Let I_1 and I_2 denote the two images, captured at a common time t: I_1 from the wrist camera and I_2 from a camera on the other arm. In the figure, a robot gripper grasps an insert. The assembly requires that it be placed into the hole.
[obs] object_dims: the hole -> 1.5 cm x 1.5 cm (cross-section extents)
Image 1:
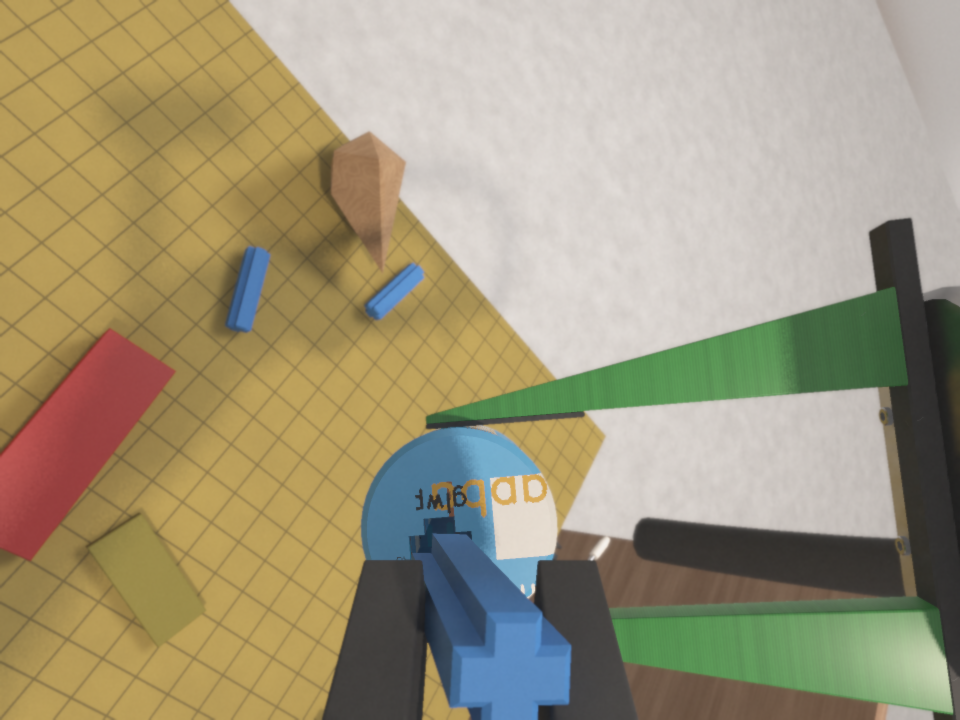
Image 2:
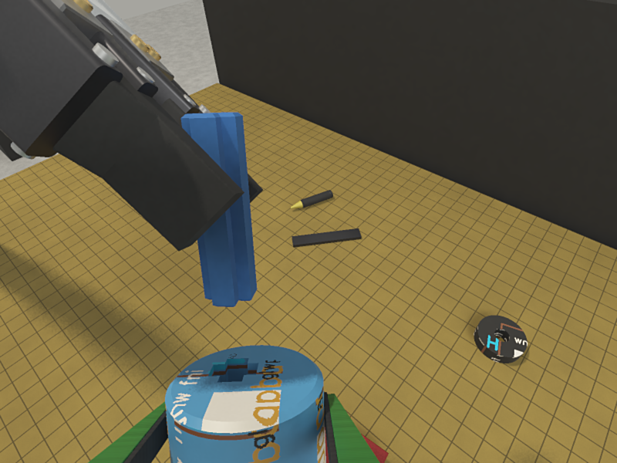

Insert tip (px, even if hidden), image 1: x=446, y=569
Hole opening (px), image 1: x=441, y=549
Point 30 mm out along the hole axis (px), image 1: x=431, y=584
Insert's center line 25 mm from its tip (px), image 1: x=469, y=606
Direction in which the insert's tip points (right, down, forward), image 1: [-0.20, 0.09, 0.98]
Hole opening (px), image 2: x=234, y=369
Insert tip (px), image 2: x=231, y=296
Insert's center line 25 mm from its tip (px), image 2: x=223, y=218
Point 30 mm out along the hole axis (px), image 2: x=228, y=278
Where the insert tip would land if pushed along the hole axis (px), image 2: x=236, y=373
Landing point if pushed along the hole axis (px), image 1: x=452, y=543
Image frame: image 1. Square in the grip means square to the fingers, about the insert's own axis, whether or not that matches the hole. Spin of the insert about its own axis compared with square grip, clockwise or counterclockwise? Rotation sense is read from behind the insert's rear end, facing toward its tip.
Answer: Clockwise
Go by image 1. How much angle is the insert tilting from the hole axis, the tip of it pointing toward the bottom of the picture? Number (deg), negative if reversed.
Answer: 1
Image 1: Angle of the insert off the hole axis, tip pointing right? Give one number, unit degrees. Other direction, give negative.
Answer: -11
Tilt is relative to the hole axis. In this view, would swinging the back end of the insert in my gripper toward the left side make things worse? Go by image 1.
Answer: No
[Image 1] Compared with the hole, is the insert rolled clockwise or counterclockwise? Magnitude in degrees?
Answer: Clockwise, 8°
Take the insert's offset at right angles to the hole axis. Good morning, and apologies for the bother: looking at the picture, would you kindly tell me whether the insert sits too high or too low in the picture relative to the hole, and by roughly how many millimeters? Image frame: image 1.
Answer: Too high, by 1.5 mm
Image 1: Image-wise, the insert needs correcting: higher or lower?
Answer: Lower
